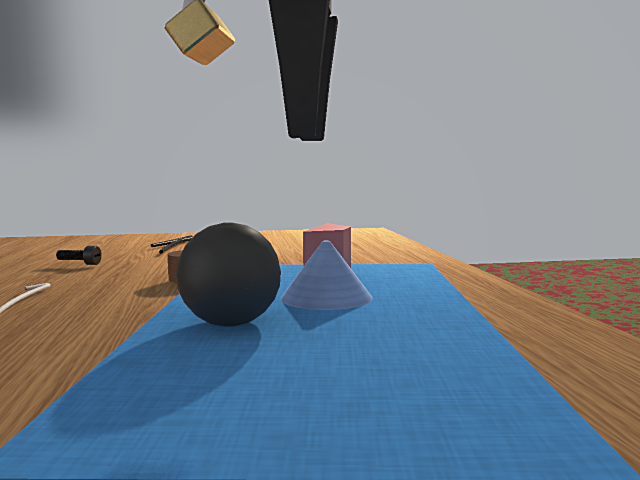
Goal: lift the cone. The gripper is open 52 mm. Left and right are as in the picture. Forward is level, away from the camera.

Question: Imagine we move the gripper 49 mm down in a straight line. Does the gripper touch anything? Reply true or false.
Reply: false
